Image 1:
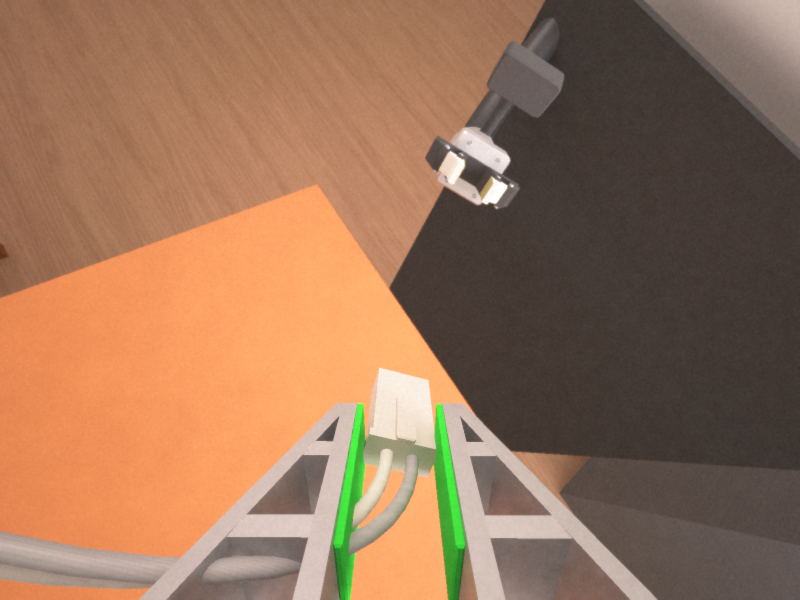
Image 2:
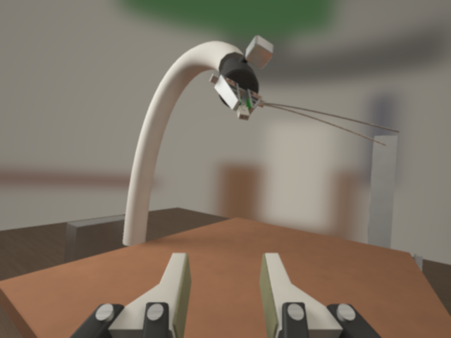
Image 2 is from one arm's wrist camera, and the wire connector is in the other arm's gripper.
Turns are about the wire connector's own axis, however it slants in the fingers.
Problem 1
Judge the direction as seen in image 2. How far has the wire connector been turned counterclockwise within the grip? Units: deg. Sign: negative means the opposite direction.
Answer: 17
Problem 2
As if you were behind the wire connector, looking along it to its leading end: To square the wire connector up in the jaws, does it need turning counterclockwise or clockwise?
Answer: counterclockwise
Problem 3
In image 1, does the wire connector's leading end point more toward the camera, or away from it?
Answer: away
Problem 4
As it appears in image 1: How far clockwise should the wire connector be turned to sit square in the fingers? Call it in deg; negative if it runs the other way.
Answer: -17
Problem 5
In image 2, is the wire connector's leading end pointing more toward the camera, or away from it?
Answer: toward
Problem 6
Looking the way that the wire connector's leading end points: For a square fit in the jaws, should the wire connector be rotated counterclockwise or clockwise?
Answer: counterclockwise
